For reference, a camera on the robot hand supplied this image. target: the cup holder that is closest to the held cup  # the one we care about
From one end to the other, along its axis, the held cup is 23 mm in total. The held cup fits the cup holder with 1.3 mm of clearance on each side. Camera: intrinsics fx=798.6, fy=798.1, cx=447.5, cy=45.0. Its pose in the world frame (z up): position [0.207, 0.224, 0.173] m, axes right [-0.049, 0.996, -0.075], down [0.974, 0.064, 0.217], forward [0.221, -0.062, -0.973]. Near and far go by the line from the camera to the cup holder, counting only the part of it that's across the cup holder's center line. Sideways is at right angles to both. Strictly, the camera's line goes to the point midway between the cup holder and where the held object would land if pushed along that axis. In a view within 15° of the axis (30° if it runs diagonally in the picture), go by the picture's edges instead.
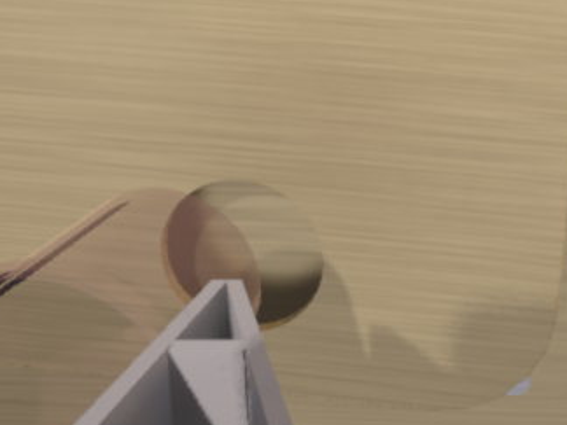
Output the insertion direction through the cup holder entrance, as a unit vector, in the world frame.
[0.00, 0.00, -1.00]
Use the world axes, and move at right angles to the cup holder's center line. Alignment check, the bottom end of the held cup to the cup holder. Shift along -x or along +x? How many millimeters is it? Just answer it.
11.0 mm +x
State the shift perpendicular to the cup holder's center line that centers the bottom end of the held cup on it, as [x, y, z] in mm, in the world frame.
[11.0, 0.4, 0.0]
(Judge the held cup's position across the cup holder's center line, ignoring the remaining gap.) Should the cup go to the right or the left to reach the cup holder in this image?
The right
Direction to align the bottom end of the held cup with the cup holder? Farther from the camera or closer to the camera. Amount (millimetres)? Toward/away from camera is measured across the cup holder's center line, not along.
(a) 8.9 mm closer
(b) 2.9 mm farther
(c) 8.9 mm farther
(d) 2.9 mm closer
c
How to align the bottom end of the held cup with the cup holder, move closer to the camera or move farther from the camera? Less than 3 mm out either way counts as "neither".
Farther
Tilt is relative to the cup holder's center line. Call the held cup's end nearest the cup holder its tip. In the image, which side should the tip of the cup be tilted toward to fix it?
Left
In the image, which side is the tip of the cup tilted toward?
Right
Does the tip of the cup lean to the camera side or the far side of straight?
It leans to the camera side, by 4°.
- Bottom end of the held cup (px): (168, 275)
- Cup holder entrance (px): (241, 257)
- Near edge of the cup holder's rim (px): (287, 197)
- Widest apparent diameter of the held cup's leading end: 193 px
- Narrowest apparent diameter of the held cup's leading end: 158 px
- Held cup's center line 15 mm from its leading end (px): (100, 351)
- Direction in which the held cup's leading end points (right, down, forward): [0.14, -0.26, 0.96]
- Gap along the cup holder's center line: 26.0 mm
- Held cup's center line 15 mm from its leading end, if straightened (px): (109, 347)
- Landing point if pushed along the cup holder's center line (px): (238, 192)
